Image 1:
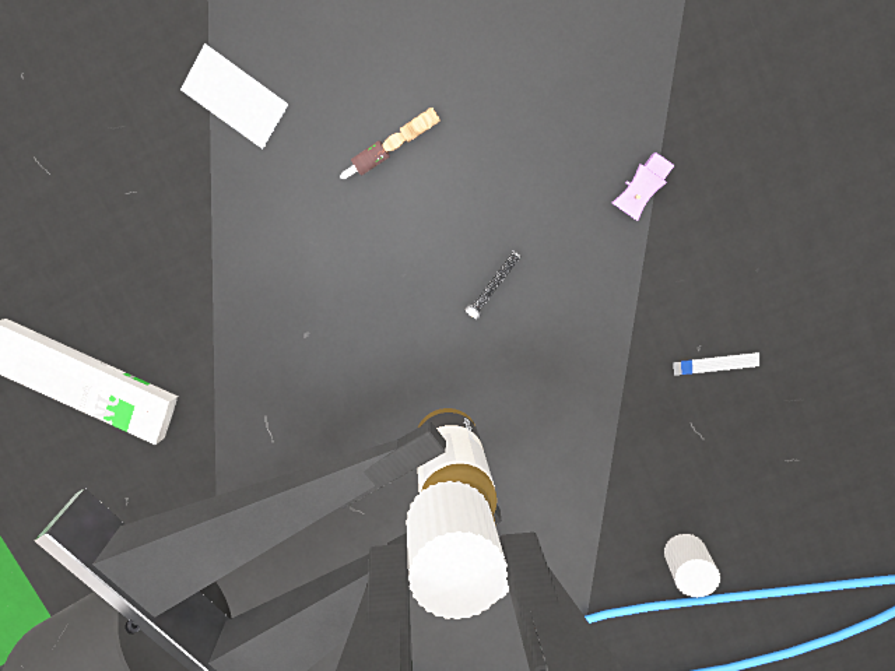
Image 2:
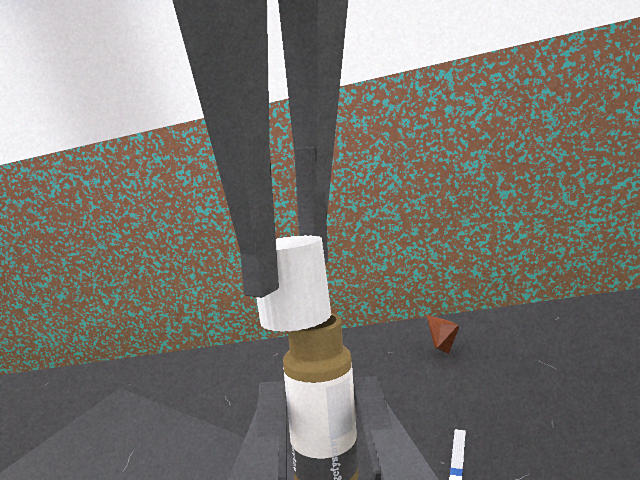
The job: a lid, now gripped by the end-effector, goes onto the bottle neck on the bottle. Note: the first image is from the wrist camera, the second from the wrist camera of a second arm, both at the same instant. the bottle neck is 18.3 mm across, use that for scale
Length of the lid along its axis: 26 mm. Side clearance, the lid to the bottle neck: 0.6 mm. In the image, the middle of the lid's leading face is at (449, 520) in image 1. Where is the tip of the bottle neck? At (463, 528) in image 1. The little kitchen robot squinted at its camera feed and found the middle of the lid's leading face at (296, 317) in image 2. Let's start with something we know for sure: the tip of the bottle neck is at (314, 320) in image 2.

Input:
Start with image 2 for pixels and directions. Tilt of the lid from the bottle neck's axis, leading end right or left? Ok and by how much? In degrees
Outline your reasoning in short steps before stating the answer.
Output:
Leading end at (296, 317)
20 mm back along its center line: (287, 259)
If it were straight, that would be at (290, 259)
The difference has a component of 3.0 px left
At about 3.08 px/mm, that's 3.0 / 3.08 = 1.0 mm
Its back end leans asin(1.0 / 20) = 3° that way, so its leading end points right
=> 3 degrees right
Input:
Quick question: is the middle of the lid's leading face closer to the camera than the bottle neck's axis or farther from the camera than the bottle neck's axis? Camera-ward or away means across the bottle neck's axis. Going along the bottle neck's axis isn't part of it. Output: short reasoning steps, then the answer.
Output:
Image 2: leading end at (296, 317), bottle neck at (314, 320)
Image 1: leading end at (449, 520), bottle neck at (463, 528)
Let g be the gap along the axis, d the offset away from image 2's camera, and s the offset to the right in image 2
s ≈ -6.0 mm
In image 2 it looks 1.4 mm out along the axis: 0.93 g + 0.36 d + 0.01 s = 1.4
In image 1 it looks -3.5 mm across the axis (right is positive): 0.91 d + 0.41 s = -3.5
Solving: g = 2.0 mm, d = -1.1 mm
=> Closer
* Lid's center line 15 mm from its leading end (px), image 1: (454, 550)
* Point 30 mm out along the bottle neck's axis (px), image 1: (477, 602)
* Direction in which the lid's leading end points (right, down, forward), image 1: [-0.07, -0.23, 0.97]
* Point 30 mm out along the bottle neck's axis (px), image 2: (307, 233)
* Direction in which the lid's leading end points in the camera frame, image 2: [0.13, 0.98, 0.16]
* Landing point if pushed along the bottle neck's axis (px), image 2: (296, 323)
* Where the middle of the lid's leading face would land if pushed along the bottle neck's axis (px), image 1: (448, 515)
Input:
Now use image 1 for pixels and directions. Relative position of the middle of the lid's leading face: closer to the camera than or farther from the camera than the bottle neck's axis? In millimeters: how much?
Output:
4.9 mm closer
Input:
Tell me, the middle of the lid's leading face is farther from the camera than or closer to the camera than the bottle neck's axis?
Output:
Closer
